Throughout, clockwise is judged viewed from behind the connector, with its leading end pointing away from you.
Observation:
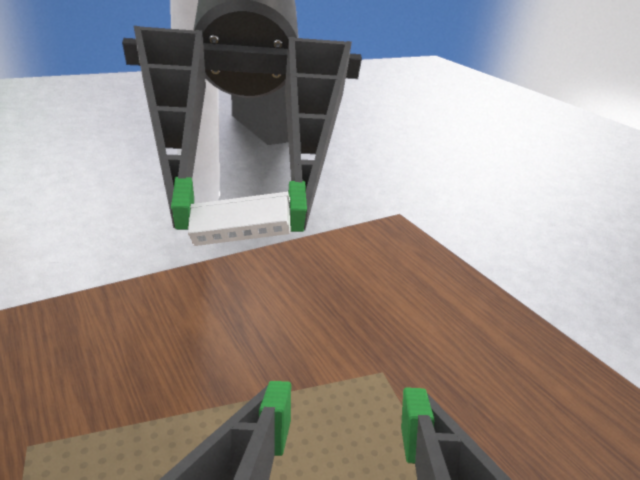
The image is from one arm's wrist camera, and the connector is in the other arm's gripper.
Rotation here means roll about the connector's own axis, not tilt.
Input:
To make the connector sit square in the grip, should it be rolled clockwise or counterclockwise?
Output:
Counterclockwise

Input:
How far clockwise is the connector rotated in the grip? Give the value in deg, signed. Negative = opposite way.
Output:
12.7
